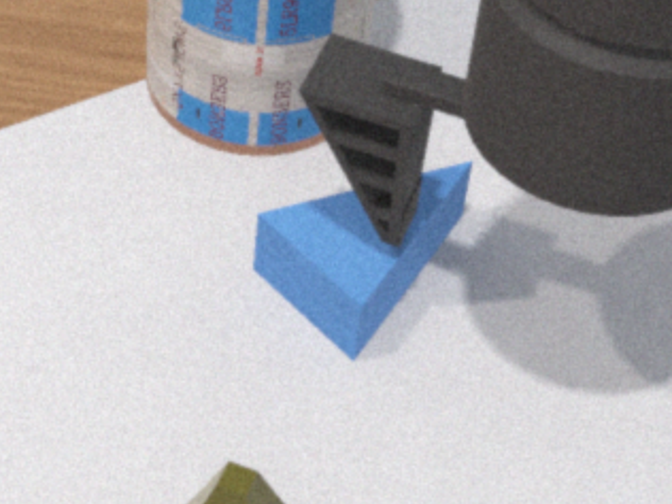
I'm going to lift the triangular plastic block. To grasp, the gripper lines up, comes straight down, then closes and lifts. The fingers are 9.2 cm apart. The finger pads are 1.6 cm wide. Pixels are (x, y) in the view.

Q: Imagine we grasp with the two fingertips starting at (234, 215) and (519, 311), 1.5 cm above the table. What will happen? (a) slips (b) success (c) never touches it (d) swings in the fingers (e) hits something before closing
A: b
